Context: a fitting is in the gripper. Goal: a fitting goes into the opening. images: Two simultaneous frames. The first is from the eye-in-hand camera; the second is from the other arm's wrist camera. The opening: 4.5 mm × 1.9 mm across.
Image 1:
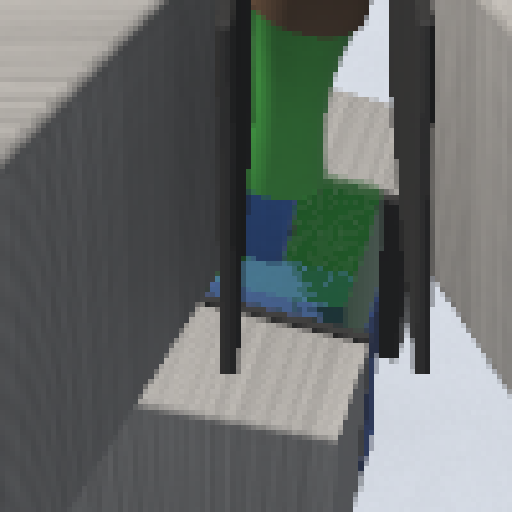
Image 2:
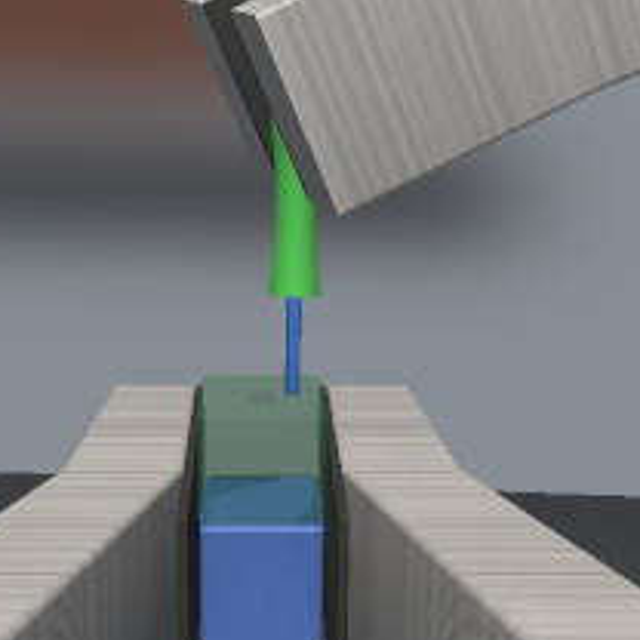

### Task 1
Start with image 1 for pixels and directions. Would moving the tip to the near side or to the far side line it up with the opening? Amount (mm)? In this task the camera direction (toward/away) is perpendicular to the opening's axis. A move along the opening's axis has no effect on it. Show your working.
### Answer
Image 1: tip at [257, 252], opening at [266, 225]
Image 2: tip at [292, 392], opening at [261, 397]
Let g be the gap along the axis, d the offset away from image 1's camera, and s the offset to the right in image 1
s ≈ -0.7 mm
In image 1 it looks -2.0 mm out along the axis: 0.65 g + 0.76 d = -2.0
In image 2 it looks 0.4 mm out along the axis: 0.95 g - 0.09 d + 0.29 s = 0.4
Solving: g = 0.4 mm, d = -2.9 mm
=> 2.9 mm to the far side

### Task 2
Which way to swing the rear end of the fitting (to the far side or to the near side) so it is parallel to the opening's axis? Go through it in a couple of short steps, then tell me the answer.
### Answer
Tip at [257, 252]
20 mm back along its center line: [293, 74]
If it were straight, that would be at [255, 60]
The difference has a component of 11.7 px to the near side
At about 10.78 px/mm, that's 11.7 / 10.78 = 1.1 mm
Its rear end leans asin(1.1 / 20) = 3° that way, so its tip points to the far side
=> far side

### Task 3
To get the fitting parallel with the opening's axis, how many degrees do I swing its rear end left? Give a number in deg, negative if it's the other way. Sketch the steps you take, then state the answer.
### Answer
Tip at [257, 252]
20 mm back along its center line: [293, 74]
If it were straight, that would be at [255, 60]
The difference has a component of 37.9 px right
At about 14.97 px/mm, that's 37.9 / 14.97 = 2.5 mm
Its rear end leans asin(2.5 / 20) = 7° that way, so its tip points left
=> 7
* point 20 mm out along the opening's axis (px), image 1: [265, 33]
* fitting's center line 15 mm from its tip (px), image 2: [295, 241]
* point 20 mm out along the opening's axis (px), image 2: [262, 196]
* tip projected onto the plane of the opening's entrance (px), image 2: [292, 396]
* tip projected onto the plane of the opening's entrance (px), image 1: [257, 256]
